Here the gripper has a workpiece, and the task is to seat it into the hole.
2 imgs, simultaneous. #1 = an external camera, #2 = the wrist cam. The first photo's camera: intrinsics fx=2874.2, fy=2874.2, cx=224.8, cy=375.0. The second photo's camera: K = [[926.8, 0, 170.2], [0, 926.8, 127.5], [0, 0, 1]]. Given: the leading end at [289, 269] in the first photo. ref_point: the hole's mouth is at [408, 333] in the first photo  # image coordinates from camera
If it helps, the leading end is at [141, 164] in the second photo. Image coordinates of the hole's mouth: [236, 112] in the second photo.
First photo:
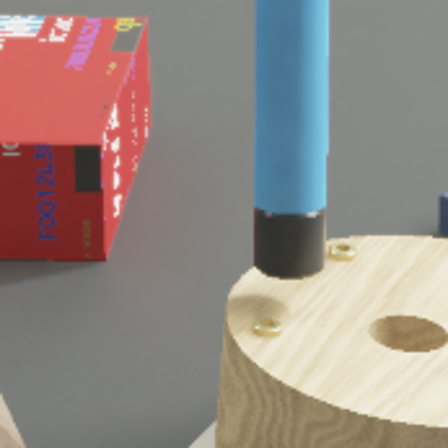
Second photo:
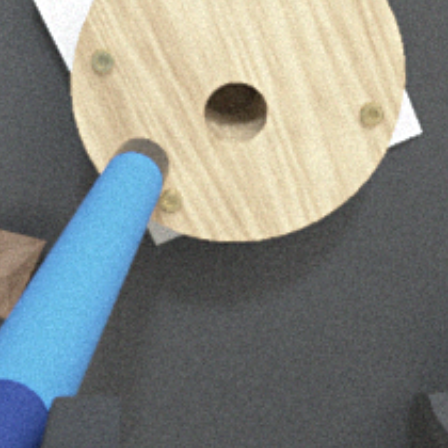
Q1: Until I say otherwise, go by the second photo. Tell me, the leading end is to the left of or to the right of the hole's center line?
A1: left
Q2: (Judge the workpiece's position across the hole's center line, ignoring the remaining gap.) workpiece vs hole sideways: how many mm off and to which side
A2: 26 mm, left
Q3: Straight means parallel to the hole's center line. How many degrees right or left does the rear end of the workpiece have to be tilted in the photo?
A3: 8° right.
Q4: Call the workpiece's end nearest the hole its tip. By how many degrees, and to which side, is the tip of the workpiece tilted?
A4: 8° to the right
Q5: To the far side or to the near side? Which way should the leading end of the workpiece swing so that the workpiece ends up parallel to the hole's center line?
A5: near side
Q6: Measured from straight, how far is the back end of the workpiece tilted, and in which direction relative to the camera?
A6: 2°, toward the camera
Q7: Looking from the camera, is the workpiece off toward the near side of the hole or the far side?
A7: Far side
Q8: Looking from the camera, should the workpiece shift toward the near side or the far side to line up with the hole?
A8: Near side
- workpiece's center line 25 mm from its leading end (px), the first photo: [290, 155]
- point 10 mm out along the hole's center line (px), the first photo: [413, 290]
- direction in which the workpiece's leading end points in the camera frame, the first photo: [0.00, 0.93, 0.37]
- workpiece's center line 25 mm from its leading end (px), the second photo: [124, 196]
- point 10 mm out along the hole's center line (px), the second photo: [239, 123]
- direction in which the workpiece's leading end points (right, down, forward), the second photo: [0.13, -0.26, 0.96]
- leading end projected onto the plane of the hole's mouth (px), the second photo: [142, 155]
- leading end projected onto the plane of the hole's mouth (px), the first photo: [286, 302]
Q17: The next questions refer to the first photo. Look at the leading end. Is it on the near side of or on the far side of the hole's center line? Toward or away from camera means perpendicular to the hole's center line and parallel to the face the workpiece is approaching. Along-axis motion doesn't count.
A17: far side
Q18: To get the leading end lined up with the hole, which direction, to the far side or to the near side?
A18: near side
